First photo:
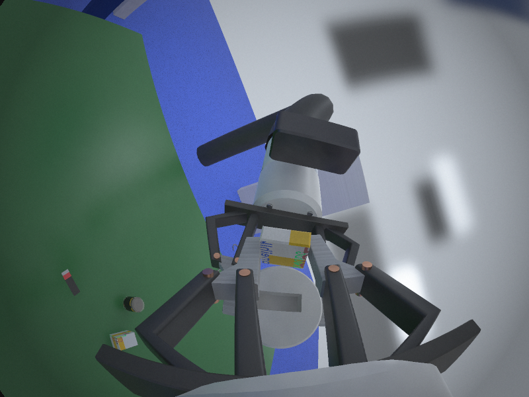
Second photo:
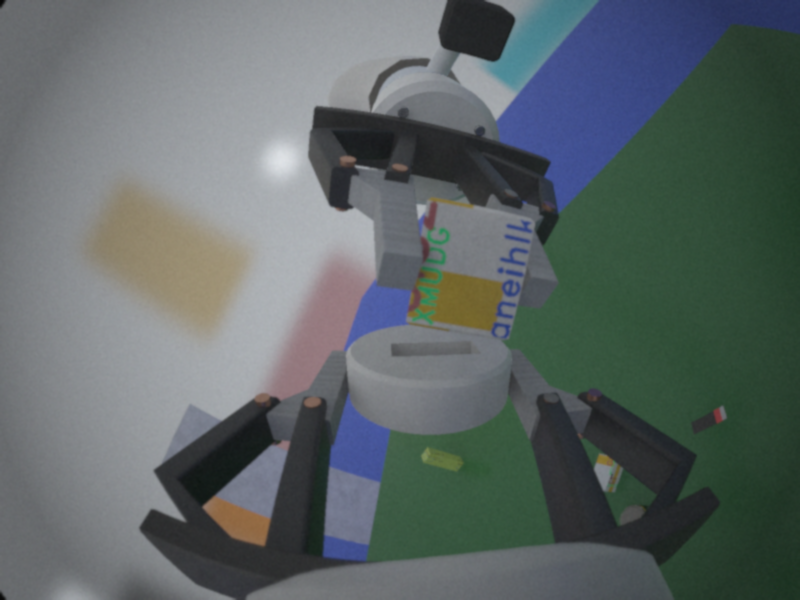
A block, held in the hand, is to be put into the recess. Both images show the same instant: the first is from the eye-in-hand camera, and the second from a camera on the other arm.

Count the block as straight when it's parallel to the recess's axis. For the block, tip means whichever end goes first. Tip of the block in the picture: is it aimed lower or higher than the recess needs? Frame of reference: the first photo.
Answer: lower
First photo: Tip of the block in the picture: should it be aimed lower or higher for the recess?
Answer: higher
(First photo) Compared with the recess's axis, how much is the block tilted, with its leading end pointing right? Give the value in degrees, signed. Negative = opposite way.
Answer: +10
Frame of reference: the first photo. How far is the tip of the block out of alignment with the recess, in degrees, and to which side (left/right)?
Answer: 10 degrees, right
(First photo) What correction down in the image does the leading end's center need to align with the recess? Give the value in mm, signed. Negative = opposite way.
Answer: +23.2
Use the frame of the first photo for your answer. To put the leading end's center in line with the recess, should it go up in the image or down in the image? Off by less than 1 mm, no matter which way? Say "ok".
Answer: Down
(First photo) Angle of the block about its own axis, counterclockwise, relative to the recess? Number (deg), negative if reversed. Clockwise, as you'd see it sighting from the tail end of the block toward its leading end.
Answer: -6
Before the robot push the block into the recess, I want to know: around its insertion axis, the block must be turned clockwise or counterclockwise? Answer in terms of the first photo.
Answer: Counterclockwise
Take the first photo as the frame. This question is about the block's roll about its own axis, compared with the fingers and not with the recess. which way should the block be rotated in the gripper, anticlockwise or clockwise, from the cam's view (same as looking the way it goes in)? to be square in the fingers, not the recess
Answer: anticlockwise
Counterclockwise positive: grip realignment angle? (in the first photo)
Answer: +12°
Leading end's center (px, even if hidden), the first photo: (283,260)
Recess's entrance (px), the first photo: (279,301)
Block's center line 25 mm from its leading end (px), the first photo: (285,240)
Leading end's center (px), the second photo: (456,328)
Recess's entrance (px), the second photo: (434,348)
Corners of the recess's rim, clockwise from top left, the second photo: (391,343), (471,340), (481,353), (391,356)
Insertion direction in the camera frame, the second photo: [0.01, 0.98, 0.20]
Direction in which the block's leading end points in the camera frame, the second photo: [-0.17, 0.96, 0.24]
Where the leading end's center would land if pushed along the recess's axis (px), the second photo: (453,379)
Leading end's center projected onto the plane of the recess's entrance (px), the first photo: (279,267)
